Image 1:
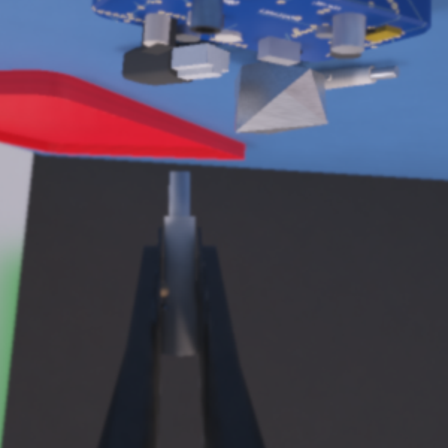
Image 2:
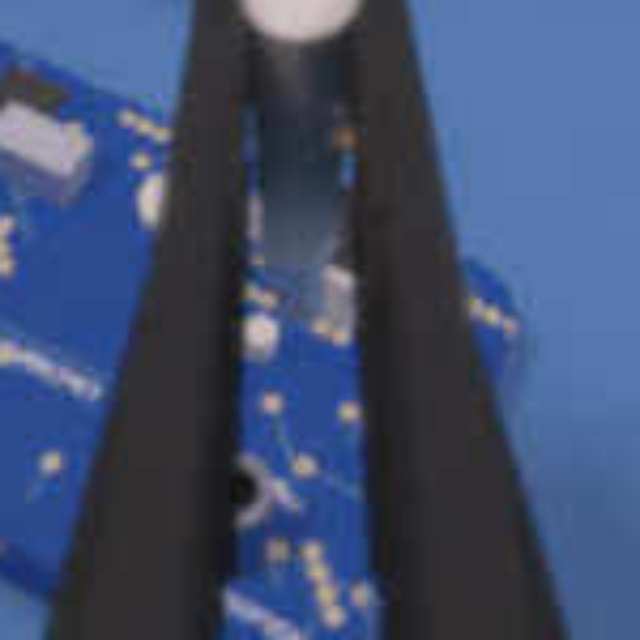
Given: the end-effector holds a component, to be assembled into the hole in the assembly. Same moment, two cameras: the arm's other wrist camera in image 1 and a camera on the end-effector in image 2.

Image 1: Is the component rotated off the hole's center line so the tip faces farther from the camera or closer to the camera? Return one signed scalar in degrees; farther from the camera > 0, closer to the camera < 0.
0

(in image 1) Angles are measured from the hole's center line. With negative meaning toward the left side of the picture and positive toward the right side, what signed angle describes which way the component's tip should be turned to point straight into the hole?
+5°

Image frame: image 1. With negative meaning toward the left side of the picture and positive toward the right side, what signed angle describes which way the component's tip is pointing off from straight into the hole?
-5°

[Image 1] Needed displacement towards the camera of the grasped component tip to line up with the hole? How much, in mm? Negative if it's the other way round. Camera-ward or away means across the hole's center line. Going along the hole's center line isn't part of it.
-2

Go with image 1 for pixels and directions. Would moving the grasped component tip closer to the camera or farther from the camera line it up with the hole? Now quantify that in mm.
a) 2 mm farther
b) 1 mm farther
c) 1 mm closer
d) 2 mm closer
a
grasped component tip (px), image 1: [179, 172]
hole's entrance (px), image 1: [205, 30]
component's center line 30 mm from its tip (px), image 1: [179, 327]
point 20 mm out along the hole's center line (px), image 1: [198, 124]
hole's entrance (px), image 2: [235, 488]
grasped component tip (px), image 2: [299, 302]
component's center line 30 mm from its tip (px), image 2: [300, 39]
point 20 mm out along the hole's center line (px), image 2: [250, 357]
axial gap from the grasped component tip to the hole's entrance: 30 mm
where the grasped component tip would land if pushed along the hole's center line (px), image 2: [270, 507]
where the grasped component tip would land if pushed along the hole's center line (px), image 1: [191, 27]
